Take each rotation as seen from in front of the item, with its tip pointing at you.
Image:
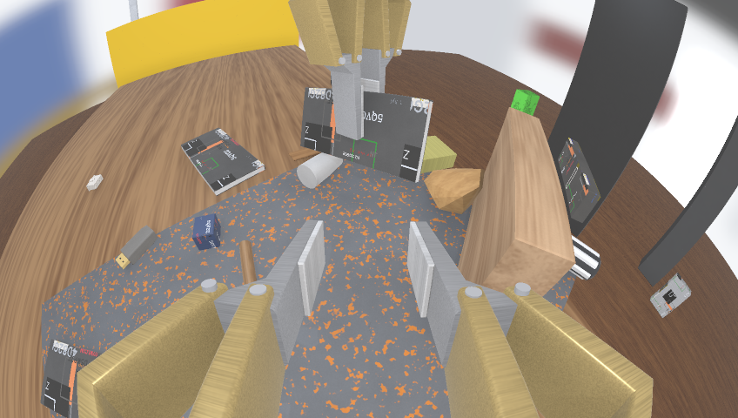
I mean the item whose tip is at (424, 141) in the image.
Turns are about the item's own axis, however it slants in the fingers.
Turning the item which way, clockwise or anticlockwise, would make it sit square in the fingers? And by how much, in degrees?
17.8 deg anticlockwise
